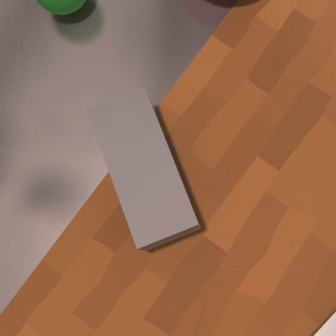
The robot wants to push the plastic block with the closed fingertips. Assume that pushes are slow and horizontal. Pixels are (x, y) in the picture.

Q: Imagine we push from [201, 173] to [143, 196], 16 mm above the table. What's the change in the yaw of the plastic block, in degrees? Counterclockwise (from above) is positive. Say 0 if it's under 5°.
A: -37

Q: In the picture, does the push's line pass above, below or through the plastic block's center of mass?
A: Below it

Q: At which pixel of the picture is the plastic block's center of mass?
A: [145, 170]

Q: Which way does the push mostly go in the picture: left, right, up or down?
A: left
